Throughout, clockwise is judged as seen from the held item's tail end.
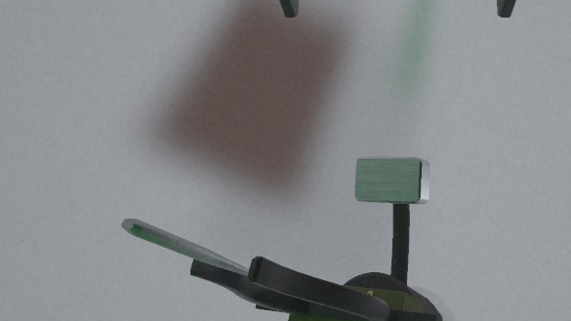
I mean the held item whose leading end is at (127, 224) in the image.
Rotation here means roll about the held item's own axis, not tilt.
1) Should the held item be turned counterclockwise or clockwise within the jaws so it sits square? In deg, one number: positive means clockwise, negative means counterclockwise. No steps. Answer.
14
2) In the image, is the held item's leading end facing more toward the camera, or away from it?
toward
